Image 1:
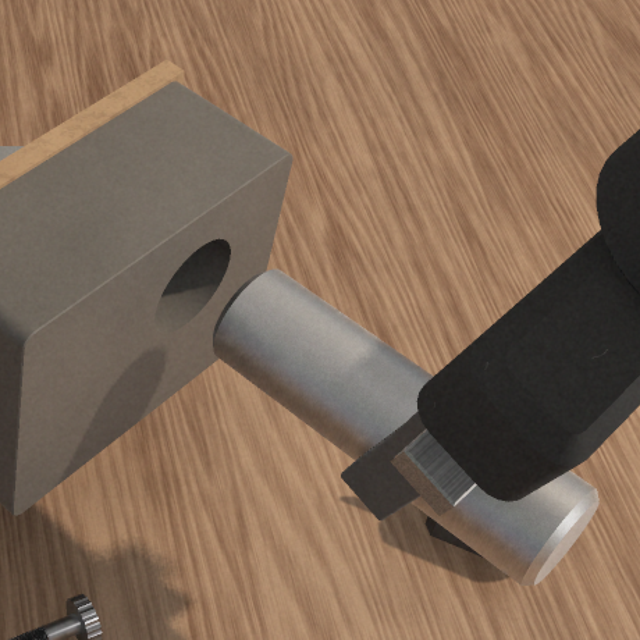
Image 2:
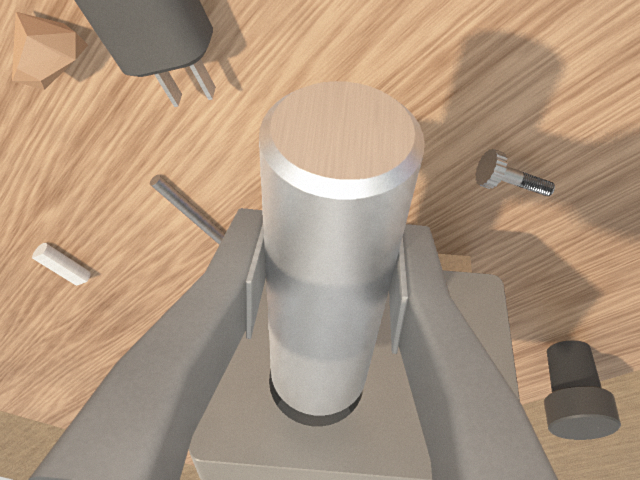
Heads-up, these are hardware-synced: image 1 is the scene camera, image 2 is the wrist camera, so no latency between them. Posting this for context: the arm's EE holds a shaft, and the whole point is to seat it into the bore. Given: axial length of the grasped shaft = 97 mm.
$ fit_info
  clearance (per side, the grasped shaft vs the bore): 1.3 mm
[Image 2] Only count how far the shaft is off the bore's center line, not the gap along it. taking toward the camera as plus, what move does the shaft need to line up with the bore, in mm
-5 mm
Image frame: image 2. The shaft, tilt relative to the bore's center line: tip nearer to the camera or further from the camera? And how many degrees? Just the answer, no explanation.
0.0°
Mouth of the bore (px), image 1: [193, 286]
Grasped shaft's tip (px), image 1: [243, 309]
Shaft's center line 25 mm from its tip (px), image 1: [318, 363]
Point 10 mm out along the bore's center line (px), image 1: [221, 306]
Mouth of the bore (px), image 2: [316, 379]
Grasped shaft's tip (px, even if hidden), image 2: [318, 371]
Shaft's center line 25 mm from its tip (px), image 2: [322, 331]
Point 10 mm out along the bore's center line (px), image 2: [318, 366]
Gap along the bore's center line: 17 mm
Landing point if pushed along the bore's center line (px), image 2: [316, 394]
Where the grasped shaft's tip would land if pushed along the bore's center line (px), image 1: [194, 274]
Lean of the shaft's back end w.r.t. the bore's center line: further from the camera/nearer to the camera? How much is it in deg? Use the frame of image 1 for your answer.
0.0°
